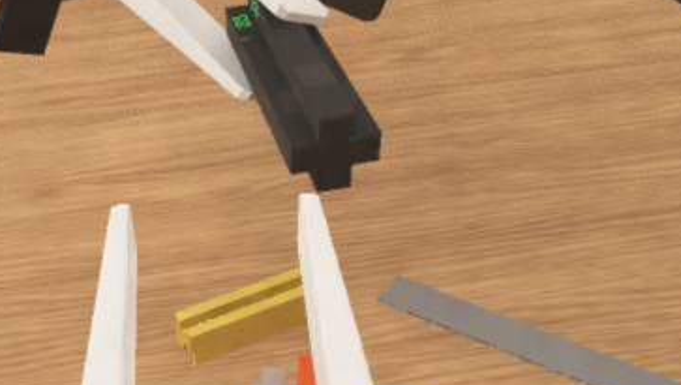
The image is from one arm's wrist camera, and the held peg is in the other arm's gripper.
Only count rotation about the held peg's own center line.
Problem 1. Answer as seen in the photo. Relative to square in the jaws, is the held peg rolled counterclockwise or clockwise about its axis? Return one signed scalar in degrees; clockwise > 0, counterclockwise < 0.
-25.4

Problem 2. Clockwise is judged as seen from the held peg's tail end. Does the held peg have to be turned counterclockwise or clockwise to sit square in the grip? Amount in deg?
counterclockwise, 25.4°

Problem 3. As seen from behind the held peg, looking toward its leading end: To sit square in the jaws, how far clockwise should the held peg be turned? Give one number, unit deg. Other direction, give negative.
-25.4

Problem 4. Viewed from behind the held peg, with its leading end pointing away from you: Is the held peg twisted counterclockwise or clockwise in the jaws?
clockwise
